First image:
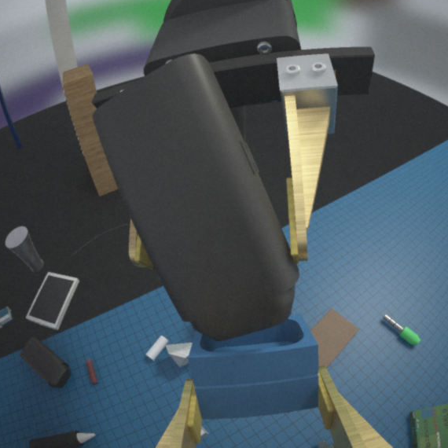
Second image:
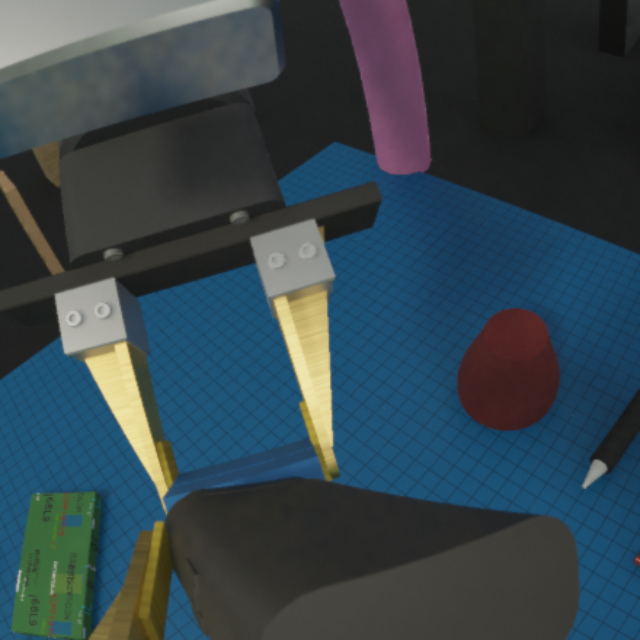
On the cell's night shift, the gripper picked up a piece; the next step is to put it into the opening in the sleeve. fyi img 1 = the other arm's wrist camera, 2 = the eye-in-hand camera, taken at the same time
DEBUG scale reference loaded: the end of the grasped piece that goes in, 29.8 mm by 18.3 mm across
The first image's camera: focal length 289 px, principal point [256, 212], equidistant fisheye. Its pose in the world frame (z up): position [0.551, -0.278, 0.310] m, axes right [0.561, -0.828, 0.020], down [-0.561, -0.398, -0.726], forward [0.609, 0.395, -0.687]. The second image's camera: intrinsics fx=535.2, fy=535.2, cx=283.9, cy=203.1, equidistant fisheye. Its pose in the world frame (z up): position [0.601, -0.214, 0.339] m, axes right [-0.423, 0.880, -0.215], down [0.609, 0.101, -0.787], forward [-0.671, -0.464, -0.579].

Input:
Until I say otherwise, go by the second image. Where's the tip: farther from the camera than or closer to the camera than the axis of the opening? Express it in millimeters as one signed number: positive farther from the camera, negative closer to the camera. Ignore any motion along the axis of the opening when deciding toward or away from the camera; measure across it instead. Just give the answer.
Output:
-3

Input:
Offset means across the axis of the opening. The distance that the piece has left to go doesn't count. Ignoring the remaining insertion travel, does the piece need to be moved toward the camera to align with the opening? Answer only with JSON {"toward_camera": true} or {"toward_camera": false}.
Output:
{"toward_camera": false}

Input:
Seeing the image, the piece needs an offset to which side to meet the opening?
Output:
The right

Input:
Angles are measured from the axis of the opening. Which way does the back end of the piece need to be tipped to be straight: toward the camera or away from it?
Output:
The back end needs to be tipped away from the camera.

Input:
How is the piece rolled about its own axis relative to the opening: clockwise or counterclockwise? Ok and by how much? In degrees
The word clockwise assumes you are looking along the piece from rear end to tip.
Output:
Clockwise, 12 deg

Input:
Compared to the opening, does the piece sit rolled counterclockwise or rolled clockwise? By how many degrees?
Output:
Clockwise, 12 deg

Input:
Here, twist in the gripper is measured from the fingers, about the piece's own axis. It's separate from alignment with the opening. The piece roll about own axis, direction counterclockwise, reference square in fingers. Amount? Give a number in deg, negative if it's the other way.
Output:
1

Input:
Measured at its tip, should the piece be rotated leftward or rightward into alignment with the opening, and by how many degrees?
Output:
Rightward, 16°

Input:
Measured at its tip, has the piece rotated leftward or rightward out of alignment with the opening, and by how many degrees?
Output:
Leftward, 16°
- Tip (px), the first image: [251, 320]
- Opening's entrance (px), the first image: [251, 334]
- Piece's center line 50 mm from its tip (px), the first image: [174, 153]
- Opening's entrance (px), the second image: [255, 527]
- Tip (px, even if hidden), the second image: [246, 522]
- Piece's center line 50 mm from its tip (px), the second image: [354, 590]
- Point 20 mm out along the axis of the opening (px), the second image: [253, 562]
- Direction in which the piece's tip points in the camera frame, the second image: [-0.32, 0.38, 0.87]
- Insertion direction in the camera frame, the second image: [-0.03, 0.25, 0.97]
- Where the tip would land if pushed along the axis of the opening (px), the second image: [247, 513]
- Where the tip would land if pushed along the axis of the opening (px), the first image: [253, 339]

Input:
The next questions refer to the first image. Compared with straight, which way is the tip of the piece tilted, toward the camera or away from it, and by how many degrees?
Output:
Away from the camera, 3°

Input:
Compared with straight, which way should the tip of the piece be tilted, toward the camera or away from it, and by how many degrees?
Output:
Toward the camera, 3°
